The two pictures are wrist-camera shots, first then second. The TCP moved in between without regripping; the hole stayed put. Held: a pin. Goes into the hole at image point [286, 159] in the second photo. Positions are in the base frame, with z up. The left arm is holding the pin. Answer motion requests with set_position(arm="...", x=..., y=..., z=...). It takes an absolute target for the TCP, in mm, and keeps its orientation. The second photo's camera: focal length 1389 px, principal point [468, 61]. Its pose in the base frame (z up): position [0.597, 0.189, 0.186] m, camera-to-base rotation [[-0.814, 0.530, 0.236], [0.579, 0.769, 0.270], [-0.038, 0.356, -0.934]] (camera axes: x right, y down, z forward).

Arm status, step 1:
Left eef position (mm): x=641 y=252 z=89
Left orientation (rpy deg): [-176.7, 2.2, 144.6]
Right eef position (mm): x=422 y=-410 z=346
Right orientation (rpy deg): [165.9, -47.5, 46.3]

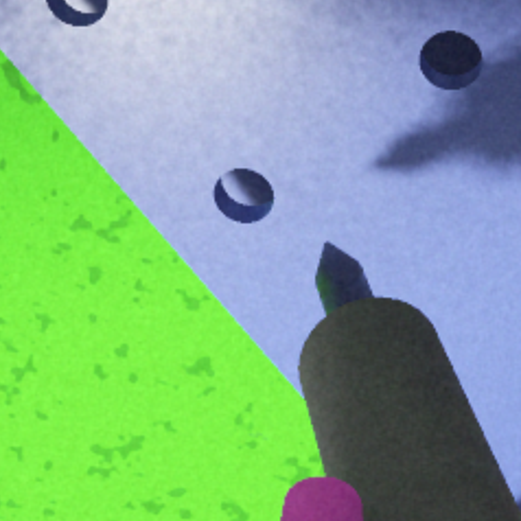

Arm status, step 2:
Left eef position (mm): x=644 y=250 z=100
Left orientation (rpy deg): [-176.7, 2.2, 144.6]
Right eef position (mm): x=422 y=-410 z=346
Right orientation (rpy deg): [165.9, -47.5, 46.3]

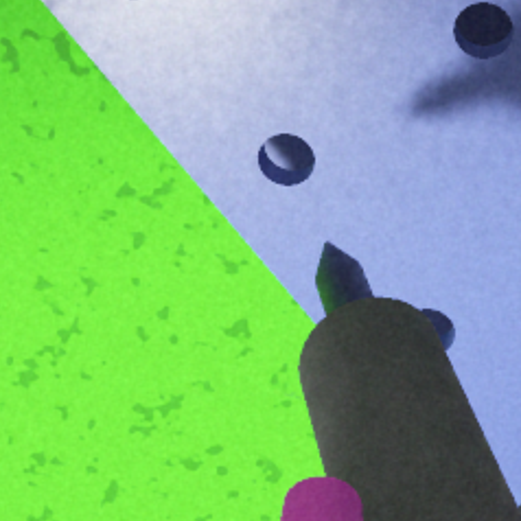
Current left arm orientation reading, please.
[-176.7, 2.2, 144.6]

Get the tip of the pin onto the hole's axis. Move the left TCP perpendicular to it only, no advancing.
set_position(arm="left", x=651, y=246, z=100)

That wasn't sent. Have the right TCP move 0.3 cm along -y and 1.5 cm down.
set_position(arm="right", x=422, y=-413, z=331)
